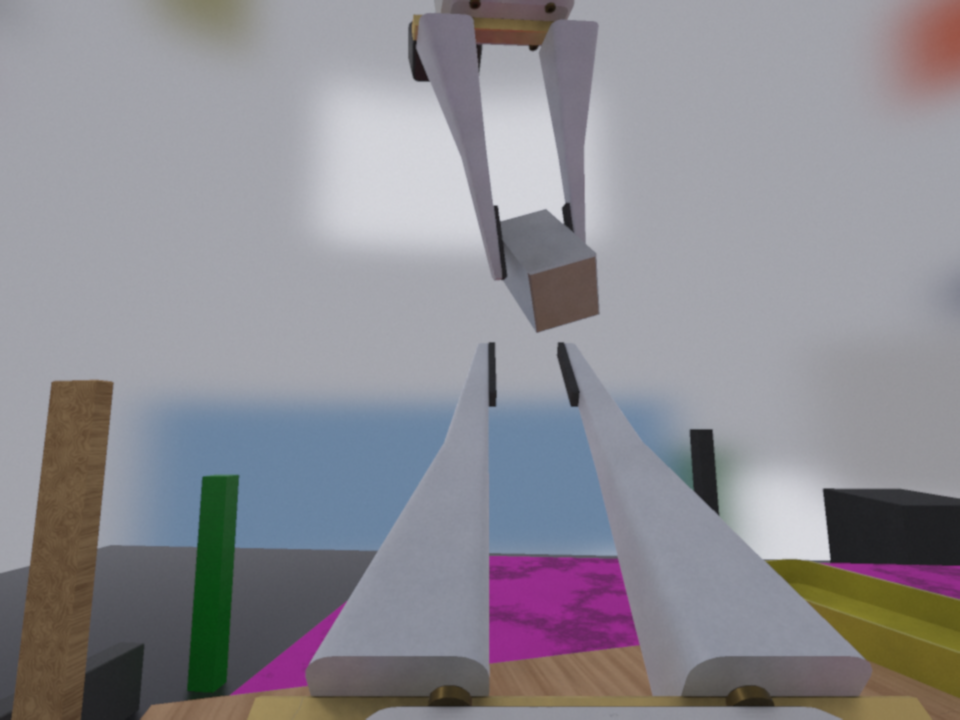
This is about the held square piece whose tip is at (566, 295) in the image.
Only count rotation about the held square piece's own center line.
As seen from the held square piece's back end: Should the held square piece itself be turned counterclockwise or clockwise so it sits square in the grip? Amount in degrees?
Counterclockwise, 13°
